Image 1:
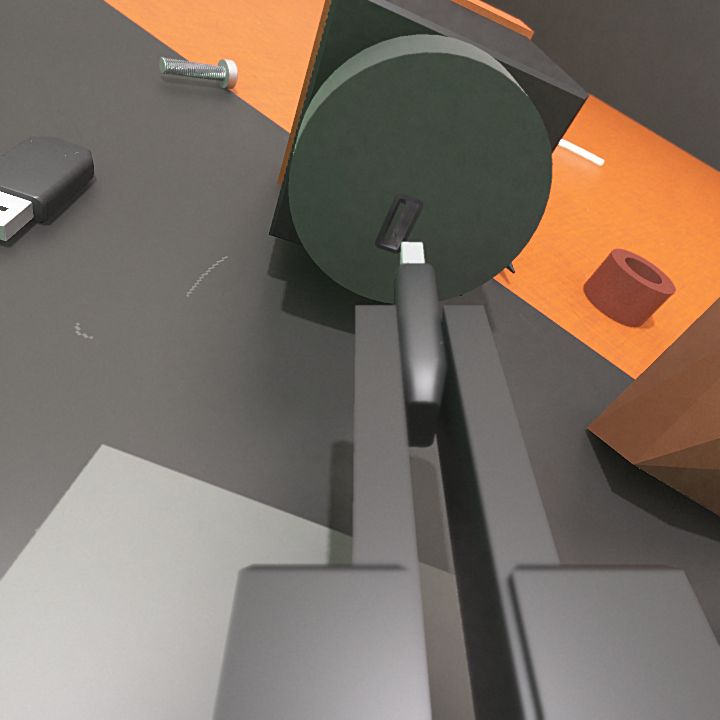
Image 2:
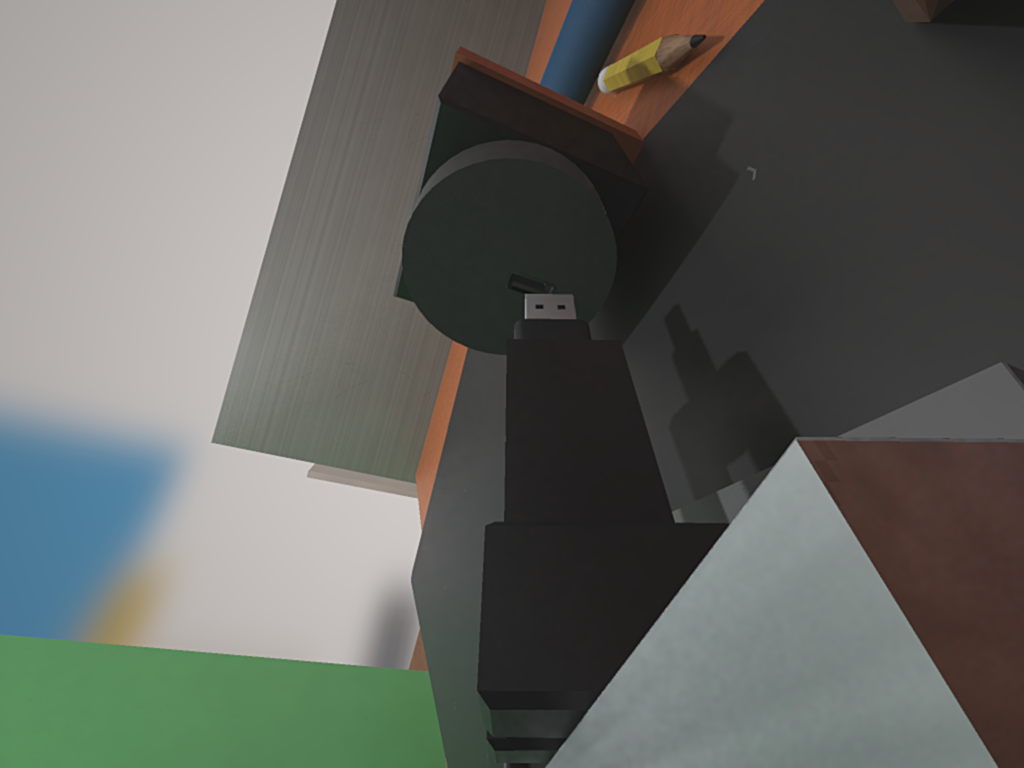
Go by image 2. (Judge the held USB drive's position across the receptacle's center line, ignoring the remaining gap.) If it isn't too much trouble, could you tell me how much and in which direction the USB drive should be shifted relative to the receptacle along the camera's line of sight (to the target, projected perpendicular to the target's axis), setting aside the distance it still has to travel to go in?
1.6 mm away from the camera
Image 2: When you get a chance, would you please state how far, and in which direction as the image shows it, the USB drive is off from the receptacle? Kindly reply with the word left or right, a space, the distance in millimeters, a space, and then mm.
right 4.6 mm
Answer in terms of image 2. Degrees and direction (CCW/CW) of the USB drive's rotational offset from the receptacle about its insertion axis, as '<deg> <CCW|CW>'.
20 CCW
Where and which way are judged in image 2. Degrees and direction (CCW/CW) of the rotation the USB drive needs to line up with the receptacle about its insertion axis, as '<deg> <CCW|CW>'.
20 CW
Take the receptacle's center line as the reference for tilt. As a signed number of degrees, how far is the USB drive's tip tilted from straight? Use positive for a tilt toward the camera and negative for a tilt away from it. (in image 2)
+2°
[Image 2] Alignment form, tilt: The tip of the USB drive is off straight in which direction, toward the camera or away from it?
The tip is off straight by 2° toward the camera.
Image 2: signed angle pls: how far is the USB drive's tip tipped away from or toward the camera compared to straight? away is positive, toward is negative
-2°
